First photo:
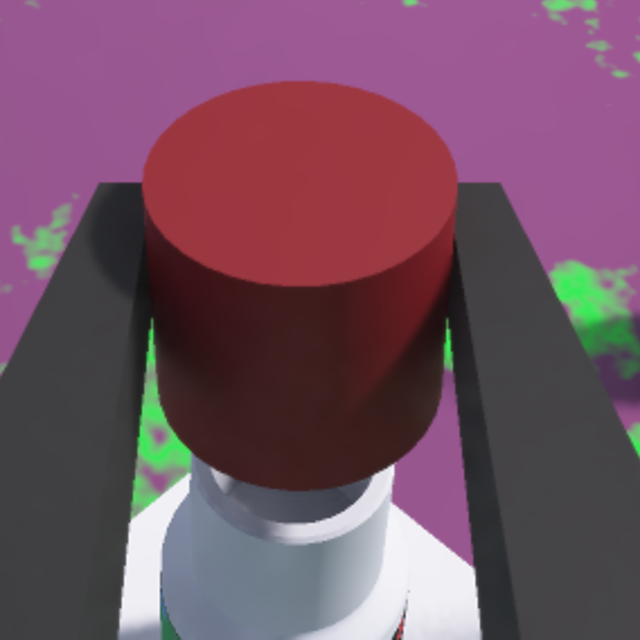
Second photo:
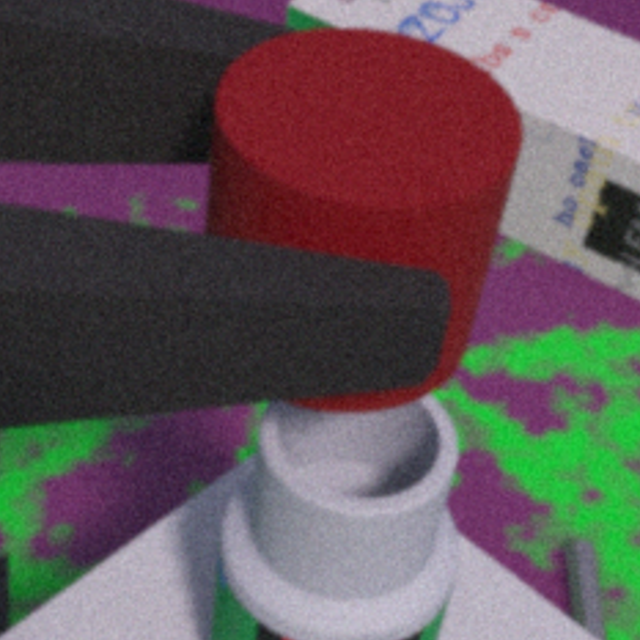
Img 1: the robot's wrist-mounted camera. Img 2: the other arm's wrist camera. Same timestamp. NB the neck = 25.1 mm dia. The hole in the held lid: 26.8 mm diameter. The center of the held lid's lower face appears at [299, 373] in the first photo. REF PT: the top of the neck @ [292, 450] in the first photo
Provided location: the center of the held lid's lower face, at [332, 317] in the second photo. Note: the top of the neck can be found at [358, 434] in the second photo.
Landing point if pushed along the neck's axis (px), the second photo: [315, 431]
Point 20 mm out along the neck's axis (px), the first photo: [300, 336]
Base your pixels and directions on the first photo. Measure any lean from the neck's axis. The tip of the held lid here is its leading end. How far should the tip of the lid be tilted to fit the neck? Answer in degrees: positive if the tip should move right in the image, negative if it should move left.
-3°
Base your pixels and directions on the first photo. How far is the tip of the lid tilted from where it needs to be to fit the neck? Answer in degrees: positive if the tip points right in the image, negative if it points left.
+3°
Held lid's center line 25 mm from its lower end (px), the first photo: [299, 200]
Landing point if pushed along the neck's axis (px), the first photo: [292, 488]
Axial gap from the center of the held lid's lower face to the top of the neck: 20.1 mm
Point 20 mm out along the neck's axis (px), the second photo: [379, 321]
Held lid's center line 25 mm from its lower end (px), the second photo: [364, 139]
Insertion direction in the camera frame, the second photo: [-0.03, 0.65, 0.76]
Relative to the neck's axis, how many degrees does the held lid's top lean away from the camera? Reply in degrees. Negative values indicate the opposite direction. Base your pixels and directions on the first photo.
1
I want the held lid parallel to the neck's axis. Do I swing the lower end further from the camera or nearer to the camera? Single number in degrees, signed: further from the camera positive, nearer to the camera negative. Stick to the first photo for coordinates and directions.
1
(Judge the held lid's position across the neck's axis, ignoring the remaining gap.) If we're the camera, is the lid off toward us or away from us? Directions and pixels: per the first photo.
toward us
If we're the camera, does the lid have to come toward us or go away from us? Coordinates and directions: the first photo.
away from us
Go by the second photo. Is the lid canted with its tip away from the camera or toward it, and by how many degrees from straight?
Tip toward the camera, 3°
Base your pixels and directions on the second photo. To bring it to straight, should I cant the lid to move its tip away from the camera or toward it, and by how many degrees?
Tip away from the camera, 3°
